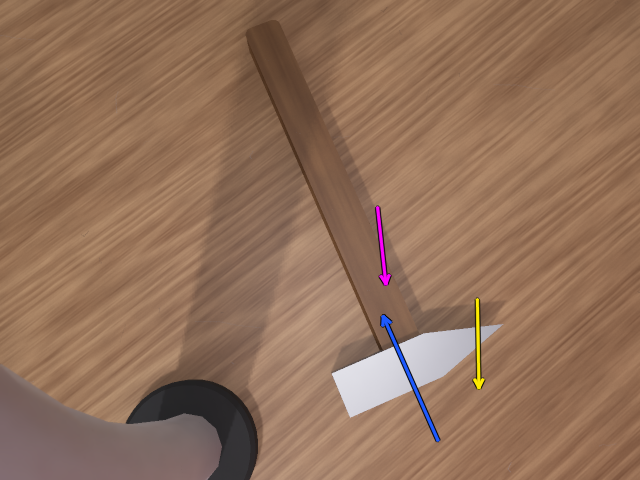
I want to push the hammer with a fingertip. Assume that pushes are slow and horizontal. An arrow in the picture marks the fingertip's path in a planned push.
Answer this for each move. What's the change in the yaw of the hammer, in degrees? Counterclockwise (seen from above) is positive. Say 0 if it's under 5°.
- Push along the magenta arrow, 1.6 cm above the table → 9
